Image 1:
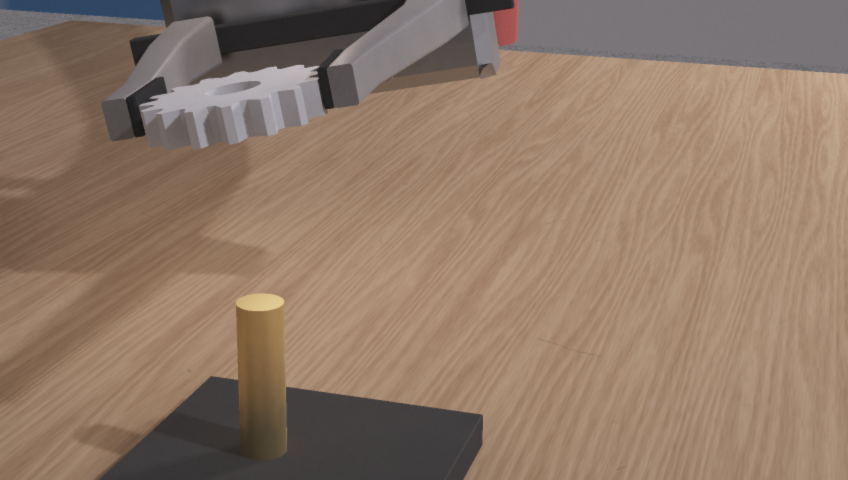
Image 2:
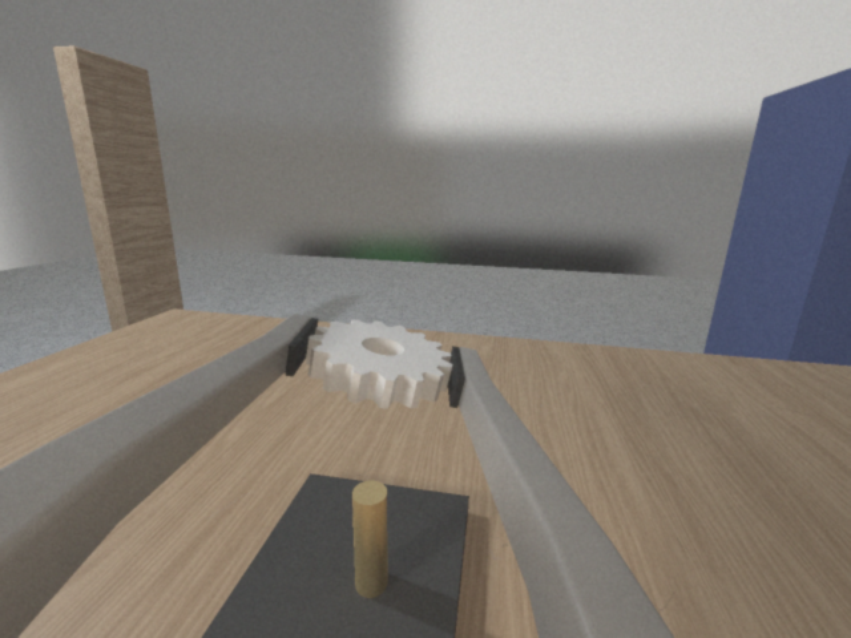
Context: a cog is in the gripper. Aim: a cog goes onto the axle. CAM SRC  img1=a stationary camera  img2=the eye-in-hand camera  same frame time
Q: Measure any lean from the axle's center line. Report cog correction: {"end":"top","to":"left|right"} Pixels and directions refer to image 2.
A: {"end":"top","to":"left"}

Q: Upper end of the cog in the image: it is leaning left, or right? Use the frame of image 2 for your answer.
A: right

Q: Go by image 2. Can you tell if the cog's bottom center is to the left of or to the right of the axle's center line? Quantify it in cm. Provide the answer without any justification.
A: right, 0.3 cm

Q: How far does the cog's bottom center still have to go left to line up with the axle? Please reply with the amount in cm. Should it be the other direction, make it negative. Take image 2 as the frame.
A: 0.3
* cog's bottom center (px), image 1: (240, 122)
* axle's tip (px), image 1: (260, 302)
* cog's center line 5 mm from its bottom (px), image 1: (236, 102)
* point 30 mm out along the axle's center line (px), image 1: (256, 183)
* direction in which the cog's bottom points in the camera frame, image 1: [0.17, 0.94, 0.30]
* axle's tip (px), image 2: (369, 492)
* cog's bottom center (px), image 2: (378, 370)
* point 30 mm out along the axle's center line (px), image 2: (368, 414)
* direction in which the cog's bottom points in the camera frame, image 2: [-0.21, 0.94, 0.28]
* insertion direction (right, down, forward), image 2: [-0.02, 0.96, 0.29]
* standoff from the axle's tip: 4.5 cm
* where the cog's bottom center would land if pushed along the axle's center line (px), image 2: (379, 490)
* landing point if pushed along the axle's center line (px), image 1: (246, 303)
